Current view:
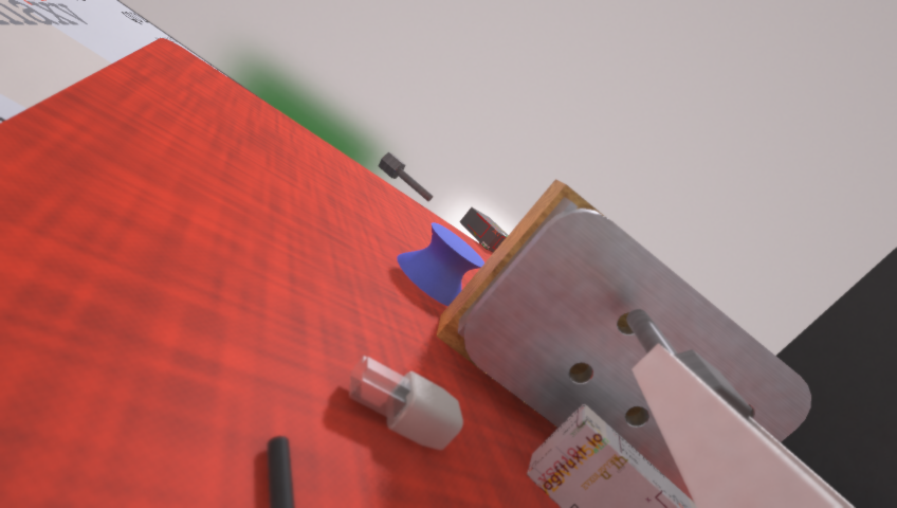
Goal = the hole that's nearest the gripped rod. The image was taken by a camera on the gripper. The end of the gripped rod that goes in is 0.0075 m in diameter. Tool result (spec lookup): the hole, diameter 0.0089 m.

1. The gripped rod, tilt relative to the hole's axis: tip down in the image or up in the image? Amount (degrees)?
3° up

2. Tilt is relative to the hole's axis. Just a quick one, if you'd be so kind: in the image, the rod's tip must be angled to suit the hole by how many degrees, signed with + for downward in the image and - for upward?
+3°

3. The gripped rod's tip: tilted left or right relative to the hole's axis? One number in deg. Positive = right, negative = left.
2

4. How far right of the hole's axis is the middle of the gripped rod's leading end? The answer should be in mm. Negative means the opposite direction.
-0.7

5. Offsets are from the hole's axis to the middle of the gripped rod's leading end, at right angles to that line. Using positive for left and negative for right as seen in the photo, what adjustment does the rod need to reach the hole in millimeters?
-0.7 mm

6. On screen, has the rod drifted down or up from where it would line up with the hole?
Up

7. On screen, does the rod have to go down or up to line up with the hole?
Down
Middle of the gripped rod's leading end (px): [637, 318]
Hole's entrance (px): [629, 323]
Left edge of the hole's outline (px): [617, 323]
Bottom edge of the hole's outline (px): [628, 334]
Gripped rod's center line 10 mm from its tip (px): [646, 331]
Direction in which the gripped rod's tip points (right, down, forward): [0.10, -0.31, 0.94]
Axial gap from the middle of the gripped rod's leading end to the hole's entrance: 9.7 mm
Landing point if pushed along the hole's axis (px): [629, 309]
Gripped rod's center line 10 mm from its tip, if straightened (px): [647, 329]
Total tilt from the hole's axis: 4°
